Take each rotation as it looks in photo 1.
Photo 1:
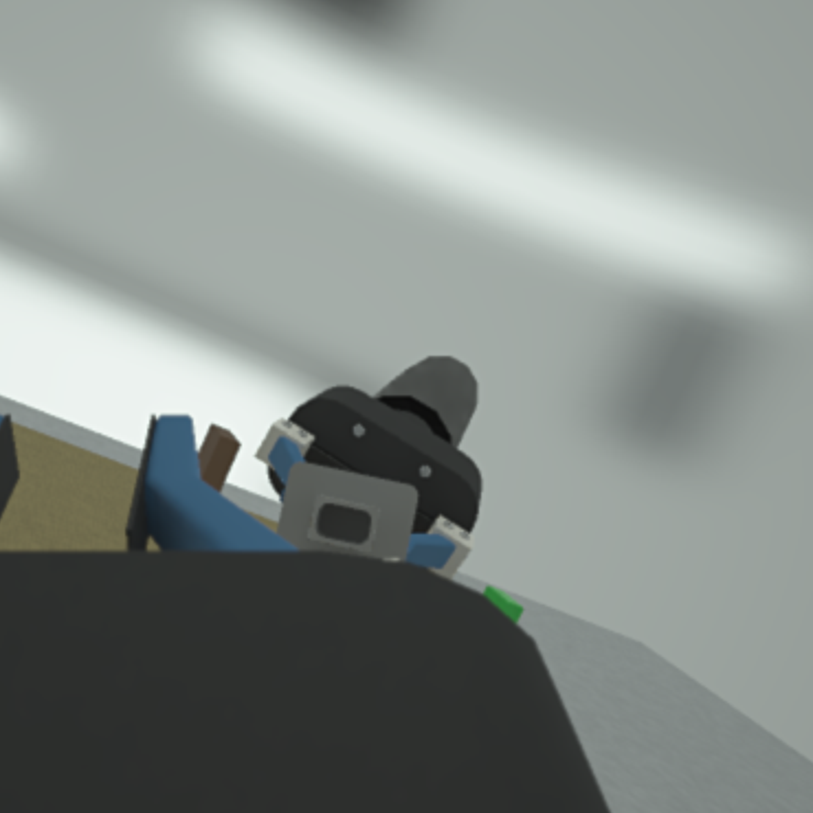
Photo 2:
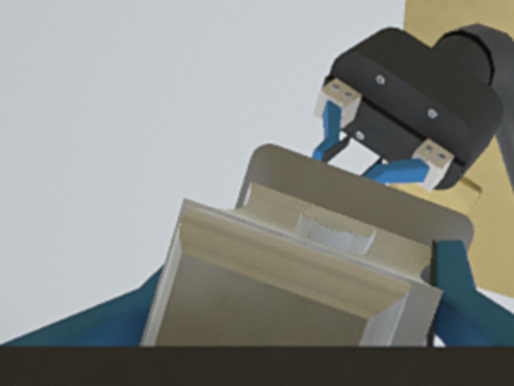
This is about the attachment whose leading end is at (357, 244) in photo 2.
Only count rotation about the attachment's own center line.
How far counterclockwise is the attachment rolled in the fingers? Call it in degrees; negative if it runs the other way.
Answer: 20.3
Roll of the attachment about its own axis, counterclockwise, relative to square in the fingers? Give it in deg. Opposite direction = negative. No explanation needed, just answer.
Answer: 20.3
